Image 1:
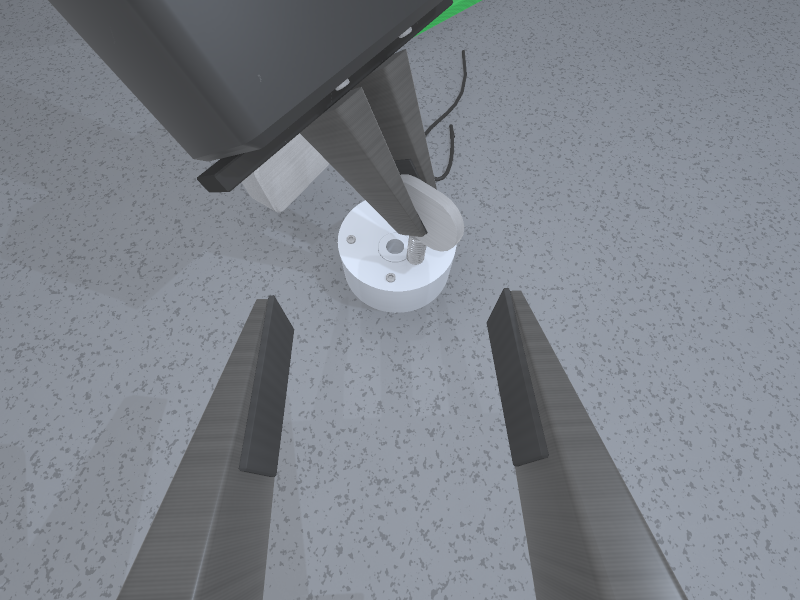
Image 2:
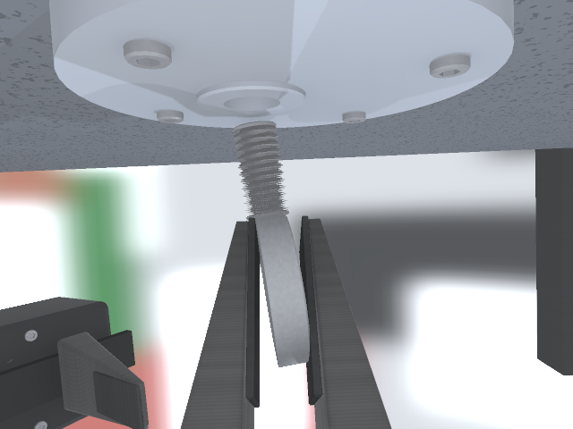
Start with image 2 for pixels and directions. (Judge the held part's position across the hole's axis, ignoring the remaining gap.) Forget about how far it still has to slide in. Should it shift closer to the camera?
Yes
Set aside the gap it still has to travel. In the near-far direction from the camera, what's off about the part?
It's too far from the camera.
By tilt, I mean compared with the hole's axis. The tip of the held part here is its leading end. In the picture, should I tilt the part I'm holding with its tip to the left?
No
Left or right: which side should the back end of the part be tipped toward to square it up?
Left
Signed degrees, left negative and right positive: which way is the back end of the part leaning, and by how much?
+6°
